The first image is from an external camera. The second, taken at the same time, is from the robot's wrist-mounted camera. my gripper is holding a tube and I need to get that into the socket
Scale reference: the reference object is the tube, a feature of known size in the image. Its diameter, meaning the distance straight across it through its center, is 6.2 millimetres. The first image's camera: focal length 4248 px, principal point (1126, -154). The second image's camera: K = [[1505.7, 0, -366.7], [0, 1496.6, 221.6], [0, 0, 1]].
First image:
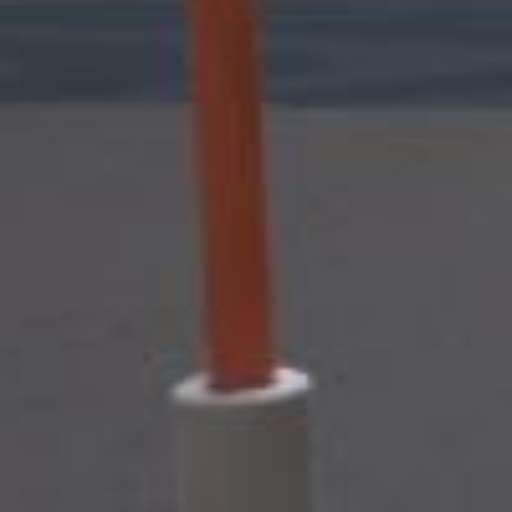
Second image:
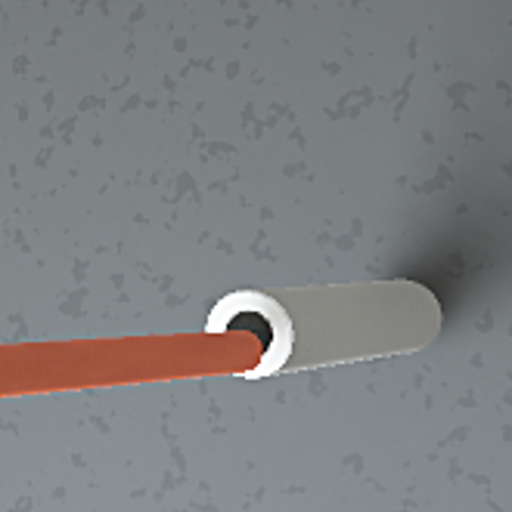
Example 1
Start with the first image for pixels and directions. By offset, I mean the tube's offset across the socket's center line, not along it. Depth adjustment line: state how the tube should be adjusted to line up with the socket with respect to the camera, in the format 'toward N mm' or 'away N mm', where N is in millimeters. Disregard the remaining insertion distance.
toward 2.6 mm
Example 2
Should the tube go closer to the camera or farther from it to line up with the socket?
Closer
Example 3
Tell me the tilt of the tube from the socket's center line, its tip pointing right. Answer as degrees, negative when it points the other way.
-0.9
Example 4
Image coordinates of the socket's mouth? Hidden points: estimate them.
(241, 383)
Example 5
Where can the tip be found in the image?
(241, 374)
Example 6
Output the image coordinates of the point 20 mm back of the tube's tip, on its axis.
(230, 166)
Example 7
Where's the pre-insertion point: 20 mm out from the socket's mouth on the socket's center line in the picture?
(226, 173)
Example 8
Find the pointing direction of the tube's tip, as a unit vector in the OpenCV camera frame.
[0.03, 0.99, 0.13]
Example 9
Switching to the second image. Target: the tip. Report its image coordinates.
(241, 351)
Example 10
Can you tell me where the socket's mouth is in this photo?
(247, 334)
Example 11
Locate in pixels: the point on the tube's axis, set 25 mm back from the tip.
(157, 358)
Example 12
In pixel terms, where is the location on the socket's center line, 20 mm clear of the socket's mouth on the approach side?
(182, 341)
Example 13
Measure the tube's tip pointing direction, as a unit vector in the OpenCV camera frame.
[0.73, 0.02, 0.68]
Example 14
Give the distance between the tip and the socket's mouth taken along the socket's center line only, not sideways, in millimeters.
0.2
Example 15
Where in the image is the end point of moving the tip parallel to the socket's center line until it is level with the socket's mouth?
(242, 351)
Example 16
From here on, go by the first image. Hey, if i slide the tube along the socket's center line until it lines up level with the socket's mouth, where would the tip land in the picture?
(241, 377)
